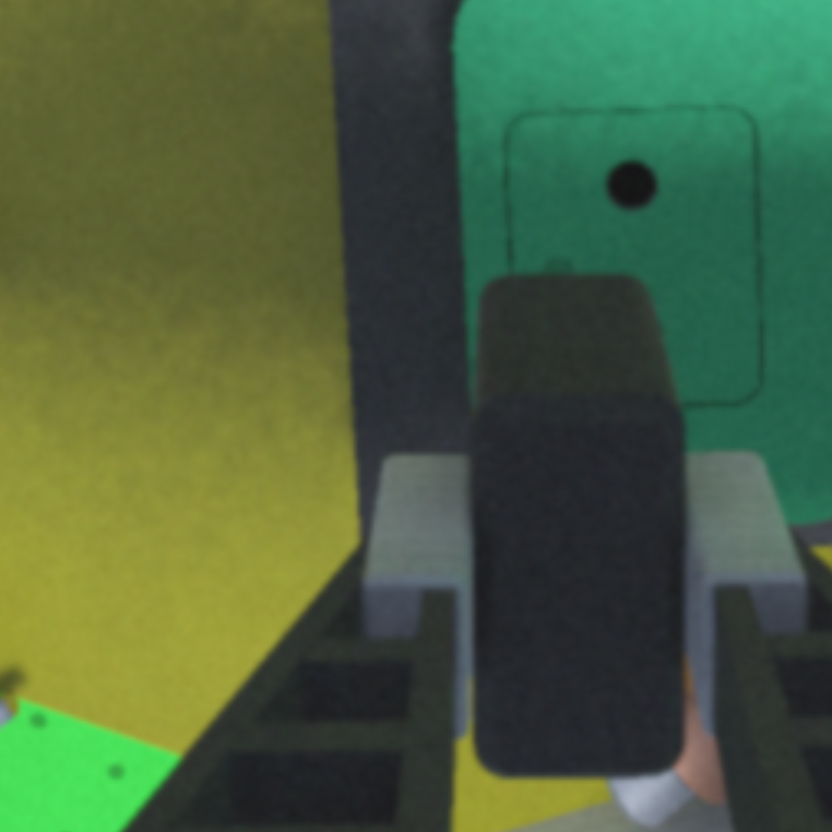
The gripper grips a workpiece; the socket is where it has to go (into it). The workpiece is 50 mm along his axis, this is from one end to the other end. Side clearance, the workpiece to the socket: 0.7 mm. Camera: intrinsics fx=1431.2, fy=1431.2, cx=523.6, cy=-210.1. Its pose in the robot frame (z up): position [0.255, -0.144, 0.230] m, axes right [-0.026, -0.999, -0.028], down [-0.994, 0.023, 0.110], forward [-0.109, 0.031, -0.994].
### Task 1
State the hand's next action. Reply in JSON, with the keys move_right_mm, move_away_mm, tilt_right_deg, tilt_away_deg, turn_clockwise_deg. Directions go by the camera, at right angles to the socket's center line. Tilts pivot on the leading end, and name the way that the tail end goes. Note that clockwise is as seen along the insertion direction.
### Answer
{"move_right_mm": 9.7, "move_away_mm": -8.3, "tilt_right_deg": -3, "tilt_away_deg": 5, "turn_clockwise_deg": -2}
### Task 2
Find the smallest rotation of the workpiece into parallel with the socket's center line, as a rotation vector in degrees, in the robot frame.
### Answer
[-2, -5, 0]
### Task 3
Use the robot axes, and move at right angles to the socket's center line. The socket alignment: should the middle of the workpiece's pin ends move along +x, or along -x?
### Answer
+x
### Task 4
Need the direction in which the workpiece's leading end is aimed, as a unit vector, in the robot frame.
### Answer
[-0.09, 0.04, -1.00]
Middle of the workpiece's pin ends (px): (558,352)
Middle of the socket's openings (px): (634,260)
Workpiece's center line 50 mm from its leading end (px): (580,599)
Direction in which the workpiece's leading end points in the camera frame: [-0.01, -0.02, 1.00]
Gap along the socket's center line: 6 mm
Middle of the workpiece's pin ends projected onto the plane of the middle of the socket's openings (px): (558,327)
